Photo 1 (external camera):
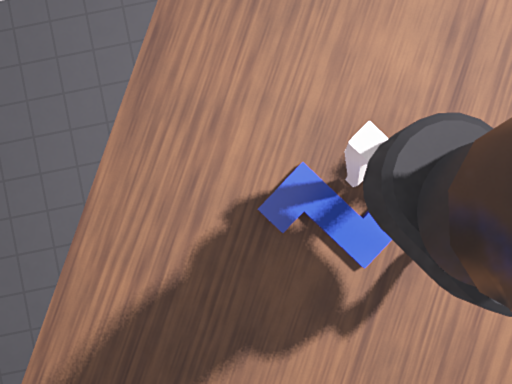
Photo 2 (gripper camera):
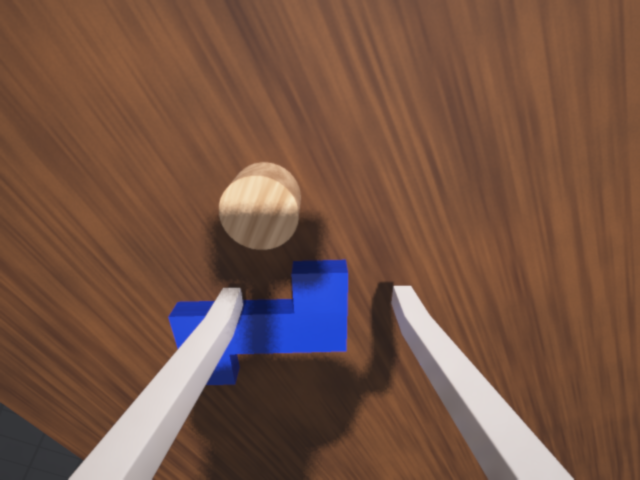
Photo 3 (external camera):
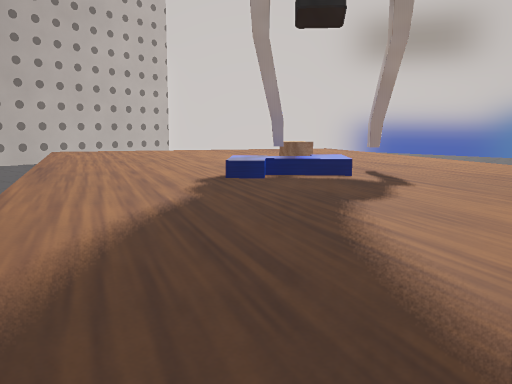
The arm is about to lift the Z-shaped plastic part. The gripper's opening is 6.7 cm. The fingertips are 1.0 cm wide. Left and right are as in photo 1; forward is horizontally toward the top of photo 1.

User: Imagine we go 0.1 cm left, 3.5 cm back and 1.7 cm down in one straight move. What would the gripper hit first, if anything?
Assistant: The Z-shaped plastic part
